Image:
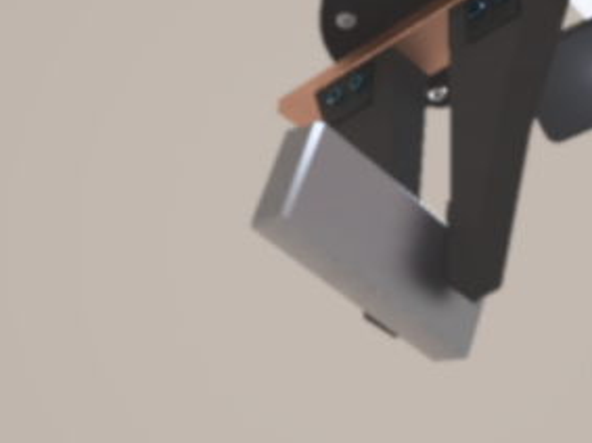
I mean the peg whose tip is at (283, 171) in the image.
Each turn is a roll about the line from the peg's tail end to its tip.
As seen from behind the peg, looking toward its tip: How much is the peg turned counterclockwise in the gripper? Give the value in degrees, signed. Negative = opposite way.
17.4

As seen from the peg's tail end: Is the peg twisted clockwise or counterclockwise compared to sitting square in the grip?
Counterclockwise

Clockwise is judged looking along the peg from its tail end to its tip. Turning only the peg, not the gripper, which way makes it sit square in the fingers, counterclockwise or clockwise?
Clockwise

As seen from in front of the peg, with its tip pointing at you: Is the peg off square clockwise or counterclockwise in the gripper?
Clockwise
